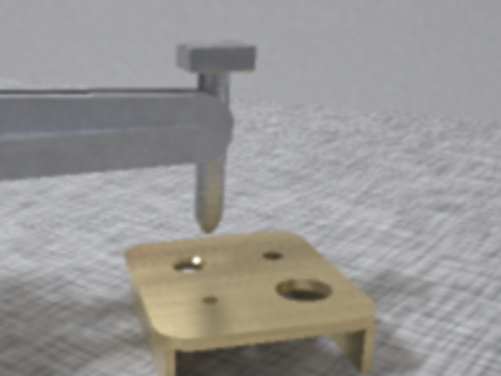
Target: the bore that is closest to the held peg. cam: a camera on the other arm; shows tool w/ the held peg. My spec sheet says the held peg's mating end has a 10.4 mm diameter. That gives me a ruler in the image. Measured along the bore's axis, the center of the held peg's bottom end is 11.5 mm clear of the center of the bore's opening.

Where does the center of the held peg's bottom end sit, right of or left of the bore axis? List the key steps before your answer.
Tip at (208, 232), bore at (188, 264)
Gap along the axis ≈ 11.5 mm
Pushed straight in, it lands at (208, 262)
Its miss has a component of 19.4 px right
Scale that way ≈ 2.82 px/mm
Offset = 19.4 / 2.82 = 6.9 mm
So: Right
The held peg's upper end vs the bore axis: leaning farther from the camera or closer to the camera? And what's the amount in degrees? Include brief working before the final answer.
If it were straight, the held peg would be seen about 70° from end-on
It's seen about 71° from end-on
Its upper end leans 71 - 70 = 1° farther from the camera, so its tip points closer to the camera
So: 1° farther
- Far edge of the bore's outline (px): (188, 259)
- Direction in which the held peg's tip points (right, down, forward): [0.01, 0.90, 0.43]
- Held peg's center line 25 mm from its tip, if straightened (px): (207, 161)
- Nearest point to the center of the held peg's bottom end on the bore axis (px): (188, 234)
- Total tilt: 2°
